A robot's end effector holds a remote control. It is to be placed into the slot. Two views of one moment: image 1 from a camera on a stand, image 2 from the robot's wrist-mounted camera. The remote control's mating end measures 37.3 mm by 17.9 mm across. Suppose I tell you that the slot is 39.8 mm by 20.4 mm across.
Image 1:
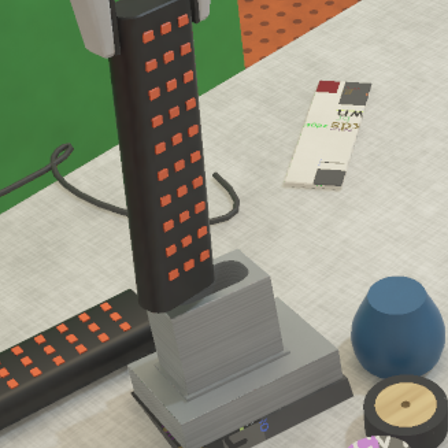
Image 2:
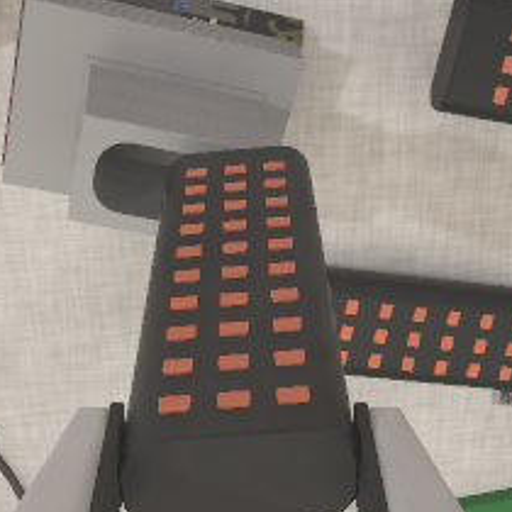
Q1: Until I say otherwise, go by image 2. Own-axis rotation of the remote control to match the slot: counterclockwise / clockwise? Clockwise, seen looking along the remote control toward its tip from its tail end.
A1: Clockwise
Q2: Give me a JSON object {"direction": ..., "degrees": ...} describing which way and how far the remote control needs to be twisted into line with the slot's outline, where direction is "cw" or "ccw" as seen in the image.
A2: {"direction": "cw", "degrees": 19}
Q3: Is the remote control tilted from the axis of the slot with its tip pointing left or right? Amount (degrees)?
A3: 4° right
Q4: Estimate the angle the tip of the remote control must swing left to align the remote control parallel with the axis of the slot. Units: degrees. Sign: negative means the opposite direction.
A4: +4
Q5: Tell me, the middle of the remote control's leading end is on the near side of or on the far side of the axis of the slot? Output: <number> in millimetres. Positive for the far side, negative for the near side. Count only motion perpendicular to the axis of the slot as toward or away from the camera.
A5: -2
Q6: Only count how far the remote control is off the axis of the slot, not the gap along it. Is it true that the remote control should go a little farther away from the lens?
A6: Yes
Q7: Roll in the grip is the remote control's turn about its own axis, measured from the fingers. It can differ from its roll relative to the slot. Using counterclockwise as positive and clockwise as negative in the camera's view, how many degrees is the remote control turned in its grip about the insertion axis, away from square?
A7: +5°
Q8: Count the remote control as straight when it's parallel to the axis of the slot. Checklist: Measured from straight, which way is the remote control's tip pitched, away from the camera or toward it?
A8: The tip is pitched 4° away from the camera.
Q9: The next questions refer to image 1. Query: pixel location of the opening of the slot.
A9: (205, 282)
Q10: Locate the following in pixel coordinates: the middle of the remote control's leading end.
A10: (177, 291)
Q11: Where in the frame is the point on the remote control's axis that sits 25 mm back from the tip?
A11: (171, 242)
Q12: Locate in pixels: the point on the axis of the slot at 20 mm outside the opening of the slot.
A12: (197, 244)
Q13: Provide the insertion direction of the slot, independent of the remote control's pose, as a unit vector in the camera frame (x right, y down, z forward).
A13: [0.12, 0.83, 0.54]
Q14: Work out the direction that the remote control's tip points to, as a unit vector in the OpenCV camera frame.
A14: [0.02, 0.85, 0.53]
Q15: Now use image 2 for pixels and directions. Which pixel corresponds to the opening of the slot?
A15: (167, 187)
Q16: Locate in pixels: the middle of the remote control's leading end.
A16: (238, 181)
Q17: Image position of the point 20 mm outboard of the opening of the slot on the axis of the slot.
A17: (169, 219)
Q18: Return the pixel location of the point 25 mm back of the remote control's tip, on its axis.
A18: (238, 217)
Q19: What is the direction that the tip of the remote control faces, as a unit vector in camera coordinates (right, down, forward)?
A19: [0.00, -0.51, 0.86]
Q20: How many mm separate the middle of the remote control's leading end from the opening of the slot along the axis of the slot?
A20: 8 mm
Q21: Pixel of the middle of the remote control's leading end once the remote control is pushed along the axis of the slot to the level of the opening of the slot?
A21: (236, 170)
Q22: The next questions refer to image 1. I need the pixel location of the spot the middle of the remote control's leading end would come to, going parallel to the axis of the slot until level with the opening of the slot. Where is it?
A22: (180, 305)
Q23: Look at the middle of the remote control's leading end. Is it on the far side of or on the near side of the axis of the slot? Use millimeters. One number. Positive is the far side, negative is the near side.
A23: -14
